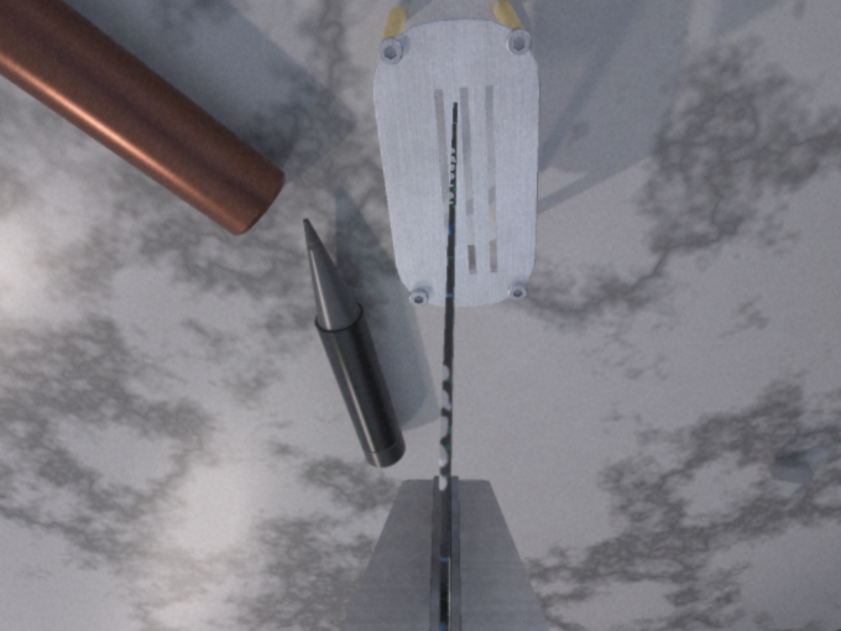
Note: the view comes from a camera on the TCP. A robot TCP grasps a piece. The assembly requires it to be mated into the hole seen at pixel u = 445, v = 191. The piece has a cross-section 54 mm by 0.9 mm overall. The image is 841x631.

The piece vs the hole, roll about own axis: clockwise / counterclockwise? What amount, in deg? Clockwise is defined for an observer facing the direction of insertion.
3.9 degrees clockwise
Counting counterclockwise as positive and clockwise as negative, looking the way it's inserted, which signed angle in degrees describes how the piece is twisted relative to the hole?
-3.9°
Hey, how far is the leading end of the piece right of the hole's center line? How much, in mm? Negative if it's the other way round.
2
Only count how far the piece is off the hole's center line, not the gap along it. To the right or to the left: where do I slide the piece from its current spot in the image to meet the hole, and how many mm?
To the left, 2 mm
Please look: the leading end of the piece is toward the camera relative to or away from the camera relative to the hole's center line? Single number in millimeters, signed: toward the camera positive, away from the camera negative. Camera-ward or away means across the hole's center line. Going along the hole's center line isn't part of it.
6
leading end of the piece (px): (453, 217)
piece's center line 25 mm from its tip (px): (452, 282)
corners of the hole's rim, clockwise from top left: (433, 90), (442, 89), (455, 274), (448, 275)
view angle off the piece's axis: 30.4 degrees
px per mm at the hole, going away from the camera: 3.3
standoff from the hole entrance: 23 mm
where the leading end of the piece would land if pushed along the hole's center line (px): (450, 172)
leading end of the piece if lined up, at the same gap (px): (448, 238)
